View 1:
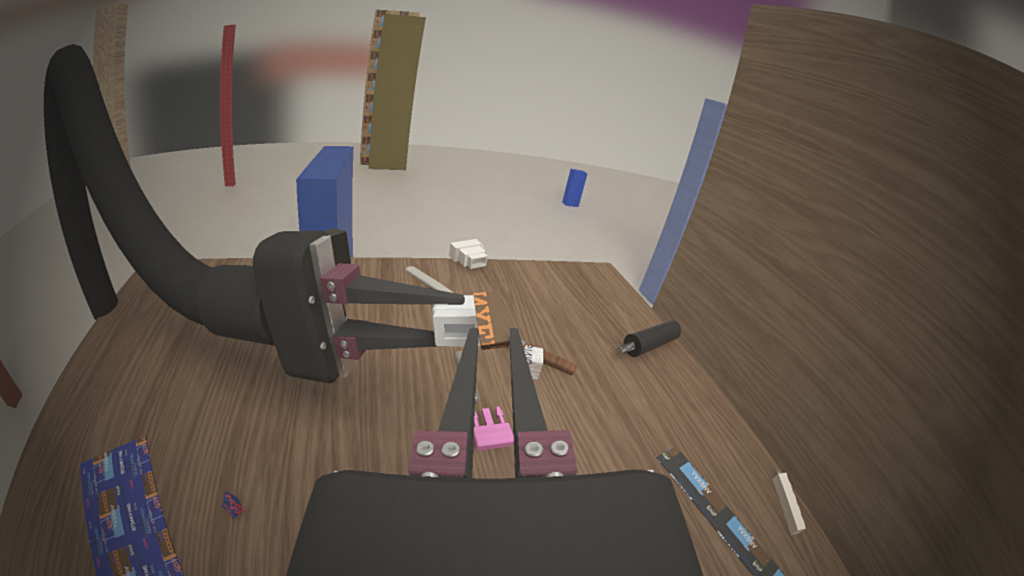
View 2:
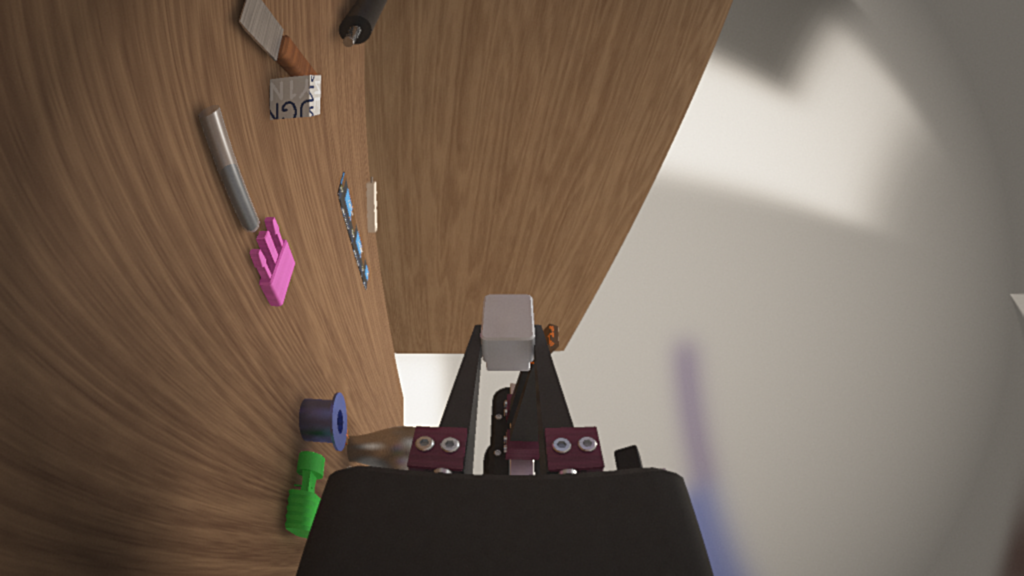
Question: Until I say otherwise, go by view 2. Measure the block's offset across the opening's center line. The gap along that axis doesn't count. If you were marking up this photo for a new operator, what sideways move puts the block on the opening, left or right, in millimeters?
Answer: Left, 24.5 mm
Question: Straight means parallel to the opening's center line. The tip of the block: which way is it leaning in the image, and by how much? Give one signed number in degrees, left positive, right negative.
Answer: -27°
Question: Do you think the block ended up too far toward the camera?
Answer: No
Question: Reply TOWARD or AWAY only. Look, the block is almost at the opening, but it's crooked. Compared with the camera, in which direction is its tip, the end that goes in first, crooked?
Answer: TOWARD
